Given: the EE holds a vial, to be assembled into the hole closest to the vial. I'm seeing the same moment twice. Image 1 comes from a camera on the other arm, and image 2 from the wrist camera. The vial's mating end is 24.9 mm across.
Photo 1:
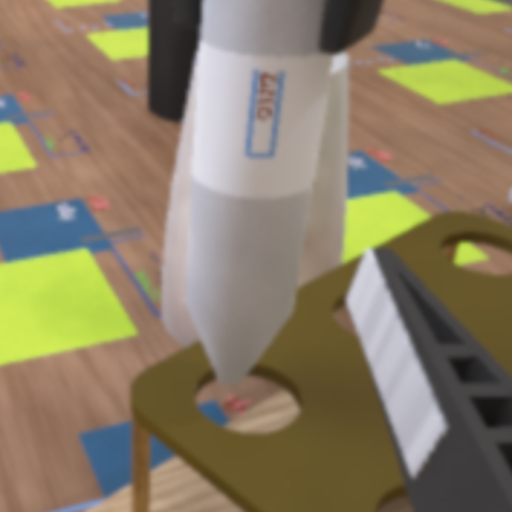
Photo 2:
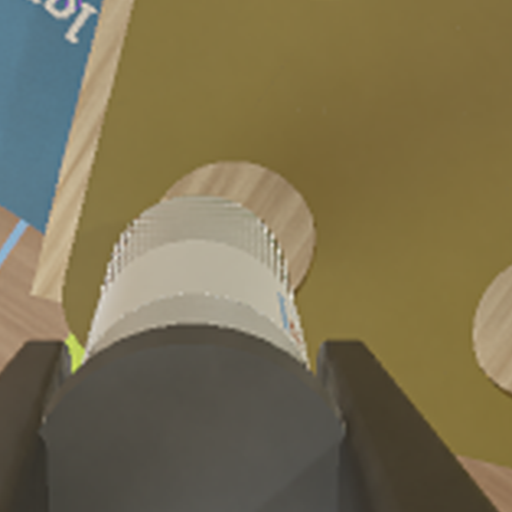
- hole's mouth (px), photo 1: (247, 395)
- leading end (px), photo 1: (230, 376)
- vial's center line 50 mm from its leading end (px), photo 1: (250, 188)
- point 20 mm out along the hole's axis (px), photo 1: (255, 330)
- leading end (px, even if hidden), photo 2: (198, 250)
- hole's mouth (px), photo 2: (232, 244)
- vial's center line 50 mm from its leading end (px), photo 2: (196, 335)
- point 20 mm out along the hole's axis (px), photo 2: (235, 278)
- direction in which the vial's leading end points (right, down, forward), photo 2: [0.00, -0.32, 0.95]
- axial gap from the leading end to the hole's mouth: 0.0035 m
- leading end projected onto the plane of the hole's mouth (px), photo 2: (198, 244)
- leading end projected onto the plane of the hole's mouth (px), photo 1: (229, 387)

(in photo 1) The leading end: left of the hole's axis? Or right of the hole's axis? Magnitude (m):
left, 0.0047 m

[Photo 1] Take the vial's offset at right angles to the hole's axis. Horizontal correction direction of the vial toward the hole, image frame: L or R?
R

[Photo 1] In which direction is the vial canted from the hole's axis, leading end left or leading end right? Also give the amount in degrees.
left, 1°

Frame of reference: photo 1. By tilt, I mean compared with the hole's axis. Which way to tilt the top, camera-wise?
Toward the camera.

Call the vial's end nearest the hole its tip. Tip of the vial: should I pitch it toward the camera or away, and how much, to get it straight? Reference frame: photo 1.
Away, 2°

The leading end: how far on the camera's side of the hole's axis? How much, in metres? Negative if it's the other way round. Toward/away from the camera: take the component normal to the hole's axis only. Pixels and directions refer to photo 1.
-0.0022

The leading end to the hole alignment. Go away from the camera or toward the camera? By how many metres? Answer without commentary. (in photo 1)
toward, 0.0022 m
